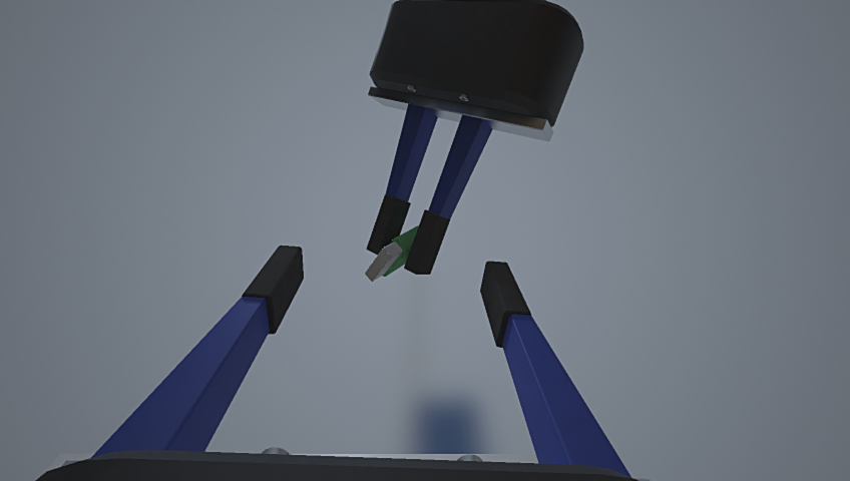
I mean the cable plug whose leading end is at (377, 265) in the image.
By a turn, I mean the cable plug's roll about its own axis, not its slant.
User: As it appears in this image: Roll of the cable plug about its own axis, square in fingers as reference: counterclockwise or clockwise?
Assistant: clockwise

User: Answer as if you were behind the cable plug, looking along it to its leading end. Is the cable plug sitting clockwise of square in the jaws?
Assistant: no

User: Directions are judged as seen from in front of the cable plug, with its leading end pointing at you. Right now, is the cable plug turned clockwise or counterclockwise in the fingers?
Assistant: clockwise

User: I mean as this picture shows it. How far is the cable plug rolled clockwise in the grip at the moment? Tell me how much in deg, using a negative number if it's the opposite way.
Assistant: 31
